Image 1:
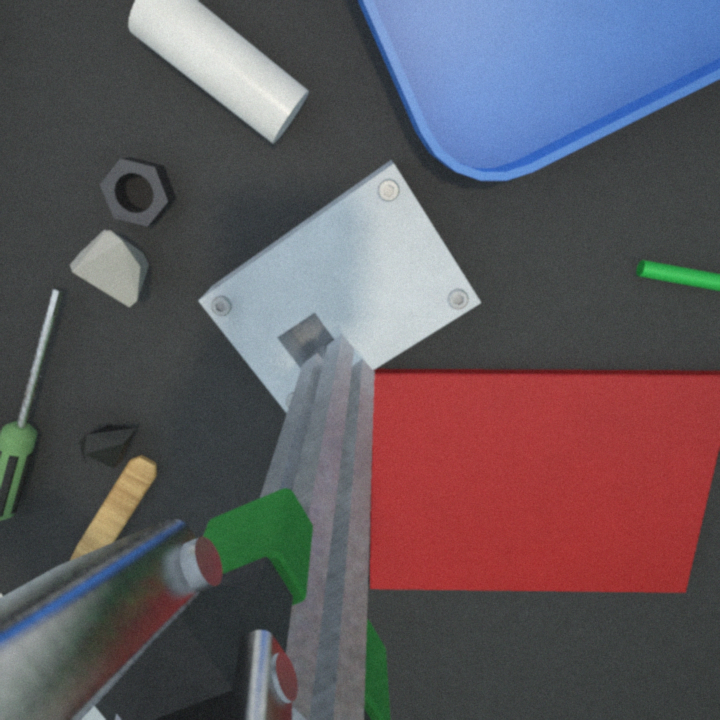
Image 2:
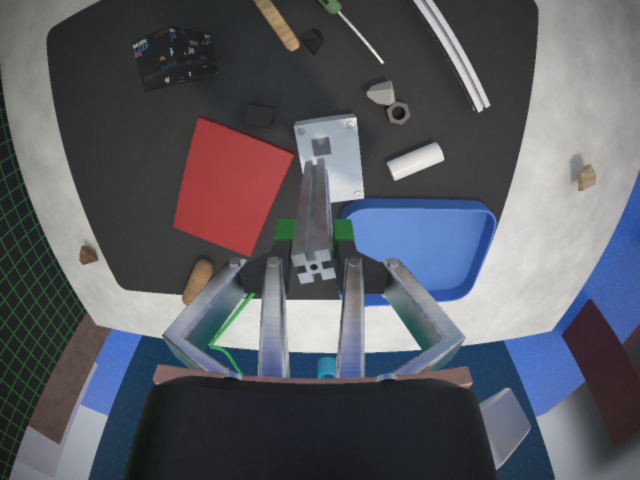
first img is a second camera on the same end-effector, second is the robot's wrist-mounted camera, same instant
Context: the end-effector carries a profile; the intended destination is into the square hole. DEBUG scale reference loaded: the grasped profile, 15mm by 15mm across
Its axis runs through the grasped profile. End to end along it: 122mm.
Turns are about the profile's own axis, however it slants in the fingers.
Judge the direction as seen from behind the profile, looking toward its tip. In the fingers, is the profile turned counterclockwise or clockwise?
Counterclockwise
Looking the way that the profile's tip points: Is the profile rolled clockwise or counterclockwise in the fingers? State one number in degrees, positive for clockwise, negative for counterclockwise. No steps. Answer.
-13
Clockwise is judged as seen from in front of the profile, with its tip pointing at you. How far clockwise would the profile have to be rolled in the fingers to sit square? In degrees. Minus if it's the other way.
-13
